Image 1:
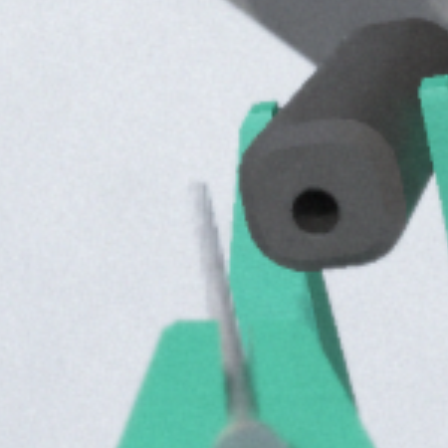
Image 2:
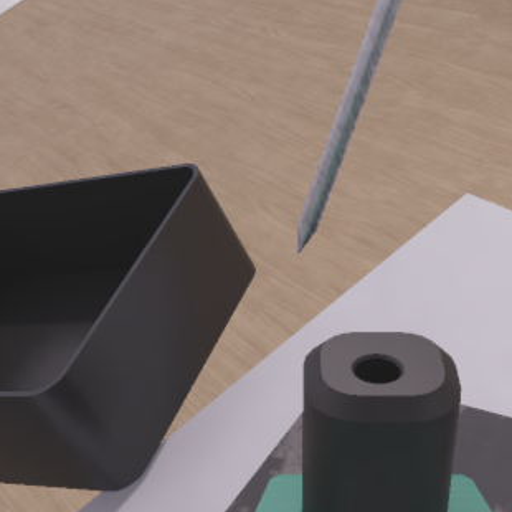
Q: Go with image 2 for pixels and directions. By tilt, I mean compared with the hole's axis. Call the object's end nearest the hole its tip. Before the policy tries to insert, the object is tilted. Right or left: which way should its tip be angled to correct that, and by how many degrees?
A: Right, 17.7 degrees

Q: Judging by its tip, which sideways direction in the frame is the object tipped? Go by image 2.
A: Left

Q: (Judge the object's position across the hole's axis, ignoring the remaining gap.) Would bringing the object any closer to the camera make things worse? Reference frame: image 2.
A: No

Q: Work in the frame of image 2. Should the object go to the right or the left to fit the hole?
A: It should go to the right.

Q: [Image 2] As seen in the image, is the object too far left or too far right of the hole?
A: Too far left

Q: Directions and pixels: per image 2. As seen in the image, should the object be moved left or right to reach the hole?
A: Right
